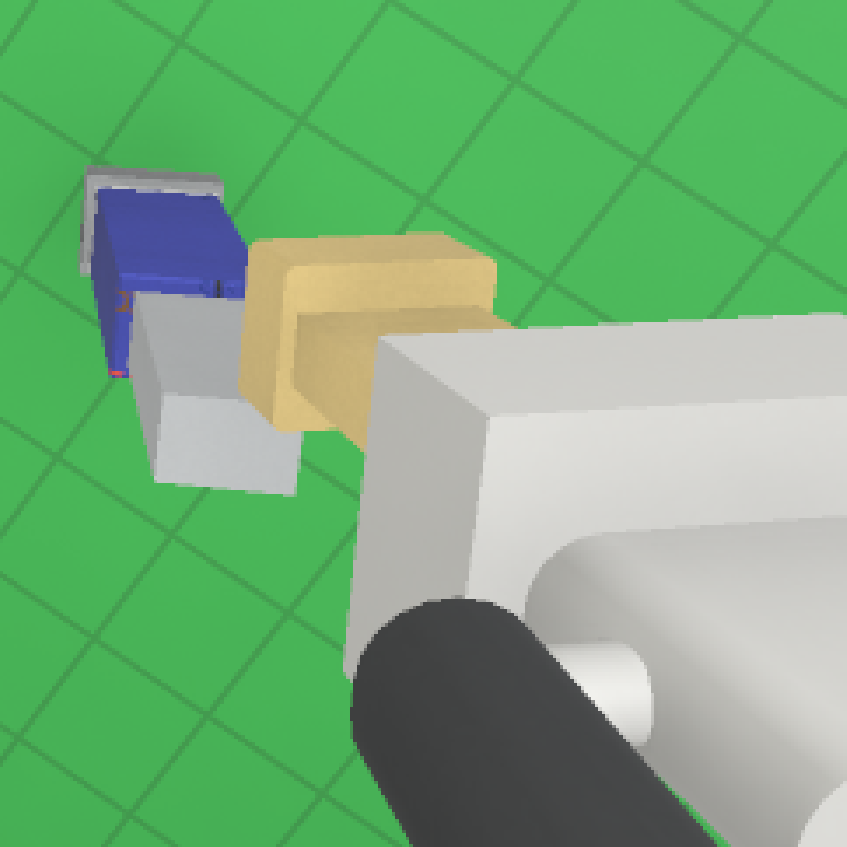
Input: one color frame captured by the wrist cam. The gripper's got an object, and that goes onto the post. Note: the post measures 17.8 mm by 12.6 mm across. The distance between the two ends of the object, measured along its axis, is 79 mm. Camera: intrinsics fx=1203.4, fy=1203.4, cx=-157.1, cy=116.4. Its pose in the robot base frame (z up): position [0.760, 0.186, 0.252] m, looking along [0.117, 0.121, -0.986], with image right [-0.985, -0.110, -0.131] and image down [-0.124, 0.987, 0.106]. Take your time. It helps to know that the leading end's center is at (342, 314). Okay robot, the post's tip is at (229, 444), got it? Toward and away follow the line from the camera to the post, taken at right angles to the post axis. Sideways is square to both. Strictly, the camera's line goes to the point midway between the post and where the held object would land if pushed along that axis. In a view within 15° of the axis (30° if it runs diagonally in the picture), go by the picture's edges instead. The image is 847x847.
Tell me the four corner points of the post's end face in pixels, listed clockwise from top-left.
(163, 393), (306, 406), (295, 495), (154, 481)
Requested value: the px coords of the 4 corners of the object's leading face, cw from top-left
(248, 239), (448, 231), (430, 385), (236, 396)
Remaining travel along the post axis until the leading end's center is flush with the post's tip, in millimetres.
3.3 mm
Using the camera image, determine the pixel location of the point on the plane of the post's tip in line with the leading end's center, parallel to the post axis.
(335, 304)
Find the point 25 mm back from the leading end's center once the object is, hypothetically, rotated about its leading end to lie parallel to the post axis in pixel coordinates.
(407, 406)
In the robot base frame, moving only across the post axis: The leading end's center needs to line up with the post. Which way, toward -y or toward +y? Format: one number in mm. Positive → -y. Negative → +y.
-20.7
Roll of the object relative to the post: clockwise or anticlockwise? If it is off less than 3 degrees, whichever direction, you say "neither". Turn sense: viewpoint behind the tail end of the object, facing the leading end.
neither
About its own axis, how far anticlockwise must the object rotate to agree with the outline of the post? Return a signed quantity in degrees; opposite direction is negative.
-1.9
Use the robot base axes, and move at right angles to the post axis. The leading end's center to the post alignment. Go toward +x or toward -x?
+x
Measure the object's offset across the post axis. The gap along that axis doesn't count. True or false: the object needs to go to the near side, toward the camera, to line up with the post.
False
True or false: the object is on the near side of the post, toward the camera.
True
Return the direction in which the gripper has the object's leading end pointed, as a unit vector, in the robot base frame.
[0.26, -0.09, -0.96]
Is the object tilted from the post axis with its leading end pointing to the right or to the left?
left
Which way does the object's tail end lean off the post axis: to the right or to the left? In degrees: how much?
12.7 degrees right
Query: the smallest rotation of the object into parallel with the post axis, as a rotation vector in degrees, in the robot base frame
[-1, 14, -2]
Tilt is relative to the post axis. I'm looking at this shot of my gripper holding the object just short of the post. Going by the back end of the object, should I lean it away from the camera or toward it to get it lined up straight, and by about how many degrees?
Toward the camera, 7.2°
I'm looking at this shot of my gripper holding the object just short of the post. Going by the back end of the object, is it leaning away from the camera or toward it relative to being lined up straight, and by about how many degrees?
Away from the camera, 7.2°
